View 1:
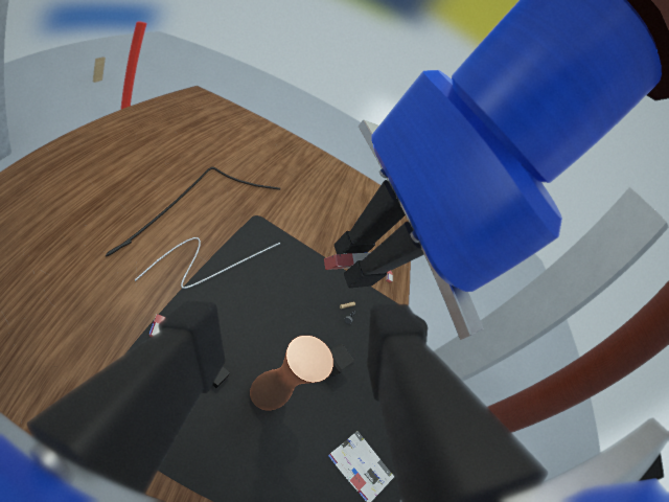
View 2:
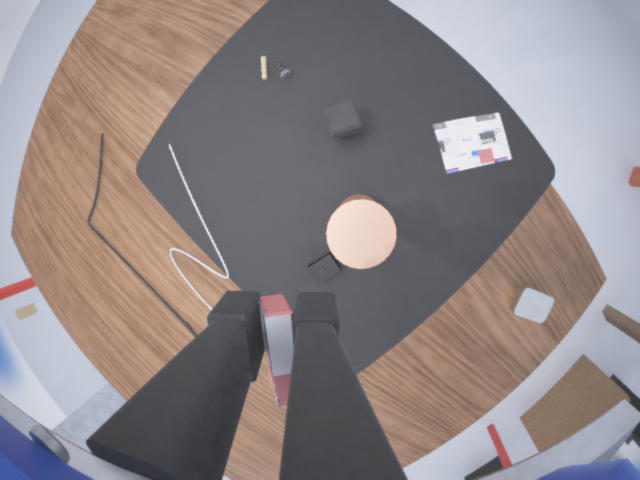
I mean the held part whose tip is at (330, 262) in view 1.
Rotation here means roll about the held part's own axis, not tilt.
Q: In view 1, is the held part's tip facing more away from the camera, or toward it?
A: toward
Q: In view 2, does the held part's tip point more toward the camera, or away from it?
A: away
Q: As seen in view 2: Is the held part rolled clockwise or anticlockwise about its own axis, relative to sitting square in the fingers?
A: anticlockwise
